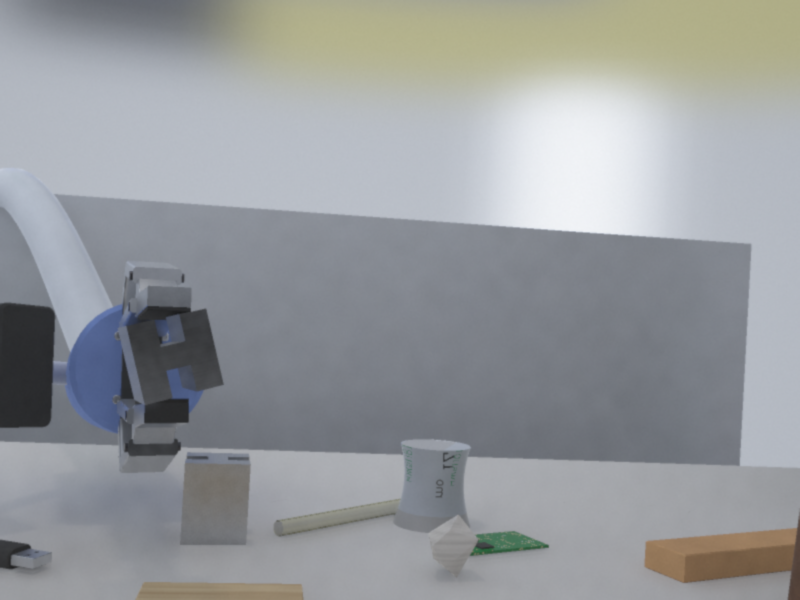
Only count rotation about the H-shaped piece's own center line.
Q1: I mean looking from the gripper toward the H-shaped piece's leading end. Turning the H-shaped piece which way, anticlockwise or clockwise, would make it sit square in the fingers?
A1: Anticlockwise

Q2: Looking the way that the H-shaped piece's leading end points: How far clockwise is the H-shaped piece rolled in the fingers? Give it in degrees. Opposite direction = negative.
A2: 15

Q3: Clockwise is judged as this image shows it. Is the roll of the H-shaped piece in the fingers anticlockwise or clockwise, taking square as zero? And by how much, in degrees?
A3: 15 degrees anticlockwise
